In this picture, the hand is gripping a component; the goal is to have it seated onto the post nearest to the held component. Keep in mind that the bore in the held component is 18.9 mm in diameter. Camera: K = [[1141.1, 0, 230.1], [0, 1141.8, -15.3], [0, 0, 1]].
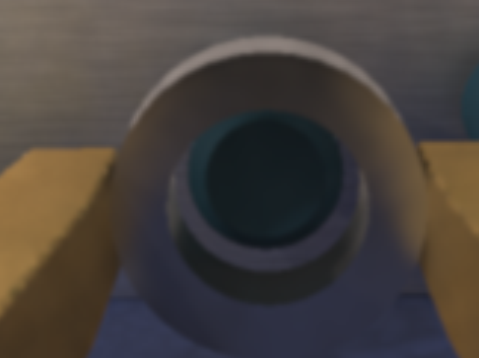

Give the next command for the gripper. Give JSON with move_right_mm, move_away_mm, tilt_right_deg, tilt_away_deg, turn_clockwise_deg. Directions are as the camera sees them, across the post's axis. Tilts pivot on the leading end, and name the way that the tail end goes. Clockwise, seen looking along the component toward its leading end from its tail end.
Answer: {"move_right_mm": -0.2, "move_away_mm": 0.2, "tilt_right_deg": 0, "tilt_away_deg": 0, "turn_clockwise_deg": 0}
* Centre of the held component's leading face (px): [267, 181]
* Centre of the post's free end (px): [265, 179]
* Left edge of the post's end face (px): [205, 179]
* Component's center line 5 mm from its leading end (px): [267, 195]
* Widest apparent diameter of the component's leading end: 293 px
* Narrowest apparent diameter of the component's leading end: 284 px
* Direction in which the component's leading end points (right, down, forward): [0.03, -0.11, 0.99]
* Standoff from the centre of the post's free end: 2 mm
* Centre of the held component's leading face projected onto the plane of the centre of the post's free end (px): [267, 176]
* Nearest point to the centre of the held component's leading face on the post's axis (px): [265, 183]
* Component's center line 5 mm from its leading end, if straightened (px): [267, 195]
